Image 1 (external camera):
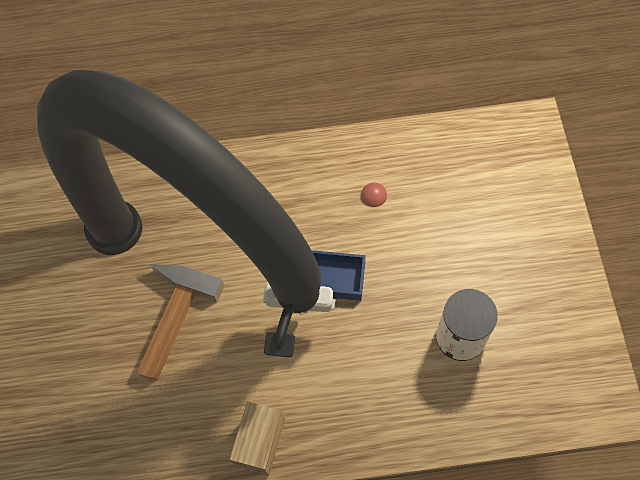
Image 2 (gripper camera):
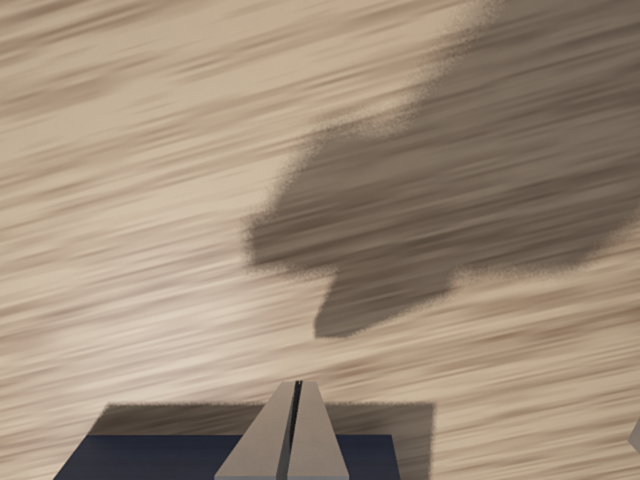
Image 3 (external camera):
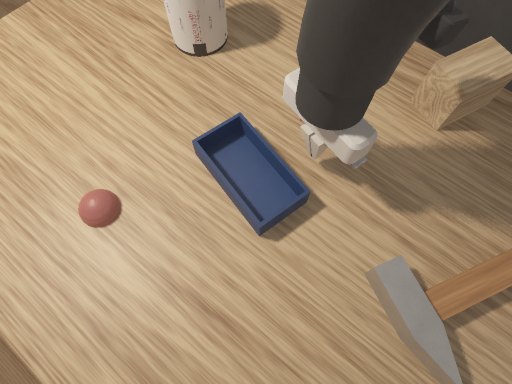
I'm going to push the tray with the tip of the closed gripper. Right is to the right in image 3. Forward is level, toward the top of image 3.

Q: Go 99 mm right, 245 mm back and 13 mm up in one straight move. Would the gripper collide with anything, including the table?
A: Yes
